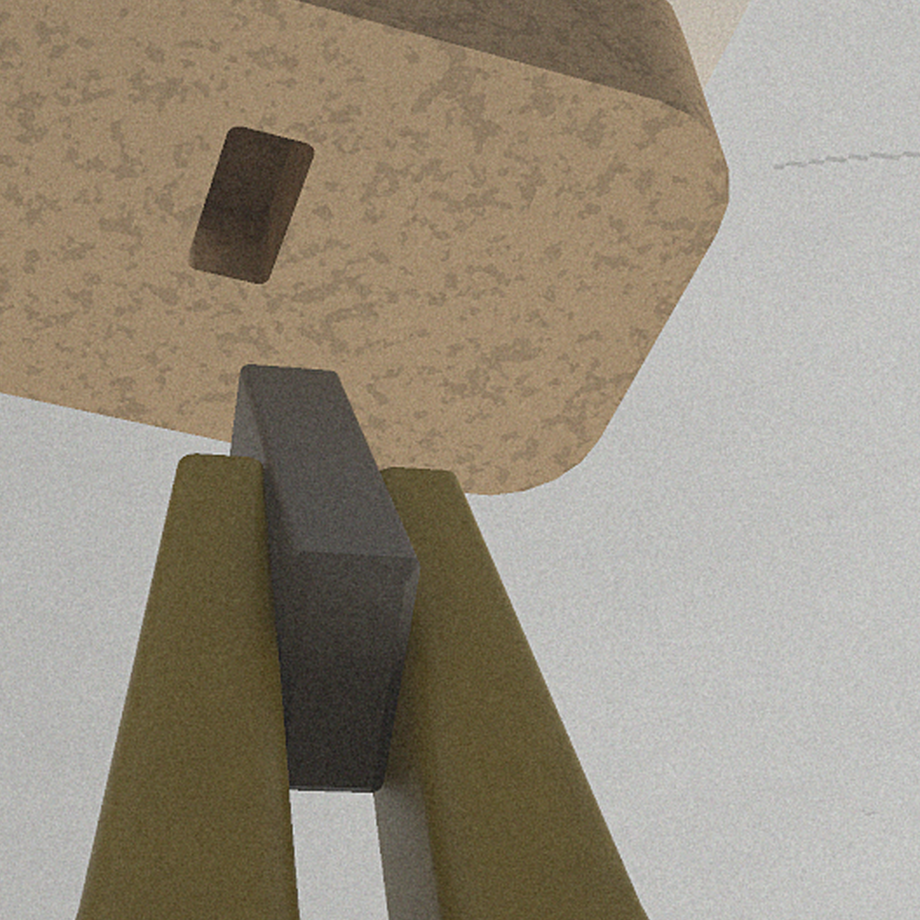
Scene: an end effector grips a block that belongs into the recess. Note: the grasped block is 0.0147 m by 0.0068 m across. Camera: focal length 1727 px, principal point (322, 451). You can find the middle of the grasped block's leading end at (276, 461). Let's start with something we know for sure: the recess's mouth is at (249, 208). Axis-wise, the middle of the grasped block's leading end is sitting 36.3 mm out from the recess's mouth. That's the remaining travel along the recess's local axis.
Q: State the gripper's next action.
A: Tilt the block's rear end 7 degrees left and 20 degrees farther from the camera, pivoting on its leading end. Roll it 8 degrees clockwise, as seen from its rear end. Shift the block 2.4 mm left and 4.1 mm farther from the camera. Then push it straight in.

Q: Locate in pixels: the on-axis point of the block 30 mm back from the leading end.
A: (341, 681)

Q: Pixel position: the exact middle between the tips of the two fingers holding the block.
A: (305, 516)

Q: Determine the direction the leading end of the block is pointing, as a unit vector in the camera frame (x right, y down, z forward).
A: [-0.14, -0.39, 0.91]

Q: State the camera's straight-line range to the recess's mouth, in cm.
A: 15.1 cm

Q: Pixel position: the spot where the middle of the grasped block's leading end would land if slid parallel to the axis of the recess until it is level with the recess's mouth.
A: (278, 168)

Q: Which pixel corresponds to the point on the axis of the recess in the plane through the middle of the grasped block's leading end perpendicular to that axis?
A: (240, 503)

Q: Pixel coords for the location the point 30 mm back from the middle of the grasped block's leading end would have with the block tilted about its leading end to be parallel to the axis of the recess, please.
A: (273, 824)
